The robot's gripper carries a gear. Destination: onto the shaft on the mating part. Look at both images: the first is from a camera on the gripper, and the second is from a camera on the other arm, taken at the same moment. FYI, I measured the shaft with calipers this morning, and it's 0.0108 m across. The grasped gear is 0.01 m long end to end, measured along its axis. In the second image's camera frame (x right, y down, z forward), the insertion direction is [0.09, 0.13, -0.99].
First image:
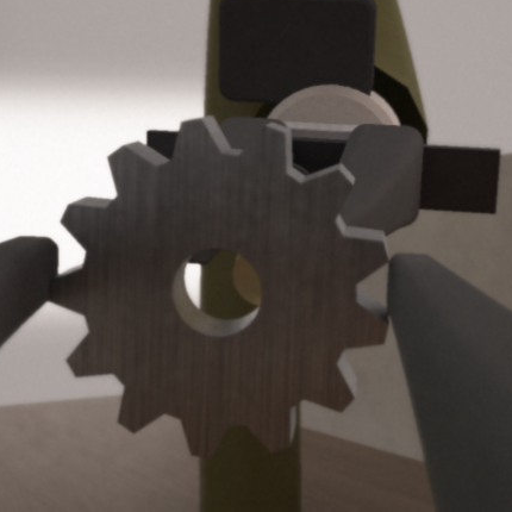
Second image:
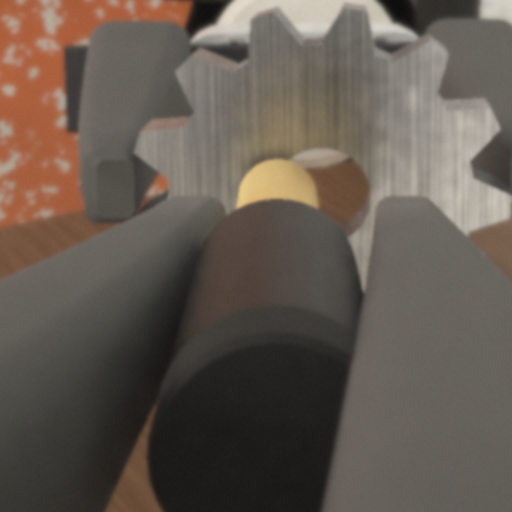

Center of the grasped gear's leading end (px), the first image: (226, 278)
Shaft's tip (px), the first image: (265, 274)
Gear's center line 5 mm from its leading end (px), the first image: (221, 285)
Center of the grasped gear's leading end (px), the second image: (321, 197)
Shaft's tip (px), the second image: (277, 197)
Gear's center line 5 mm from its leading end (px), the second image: (322, 188)
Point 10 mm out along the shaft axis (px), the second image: (278, 183)
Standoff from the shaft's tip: 2.0 mm
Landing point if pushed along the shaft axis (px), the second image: (322, 200)
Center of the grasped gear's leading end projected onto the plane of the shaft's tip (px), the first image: (228, 275)

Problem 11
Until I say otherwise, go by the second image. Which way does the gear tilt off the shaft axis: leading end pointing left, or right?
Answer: Left

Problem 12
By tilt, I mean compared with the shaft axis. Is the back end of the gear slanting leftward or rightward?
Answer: It slants rightward.

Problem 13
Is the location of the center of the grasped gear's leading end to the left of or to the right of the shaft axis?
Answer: Right

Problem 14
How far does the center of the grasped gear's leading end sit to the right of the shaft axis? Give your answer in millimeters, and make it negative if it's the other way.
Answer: 6.2

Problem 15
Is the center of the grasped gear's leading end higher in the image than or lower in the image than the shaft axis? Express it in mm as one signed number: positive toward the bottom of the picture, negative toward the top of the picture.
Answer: 0.5

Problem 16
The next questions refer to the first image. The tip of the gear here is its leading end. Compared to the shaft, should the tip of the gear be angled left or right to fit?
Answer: Left.

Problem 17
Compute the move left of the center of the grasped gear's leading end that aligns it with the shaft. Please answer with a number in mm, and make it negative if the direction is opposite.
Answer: -6.2
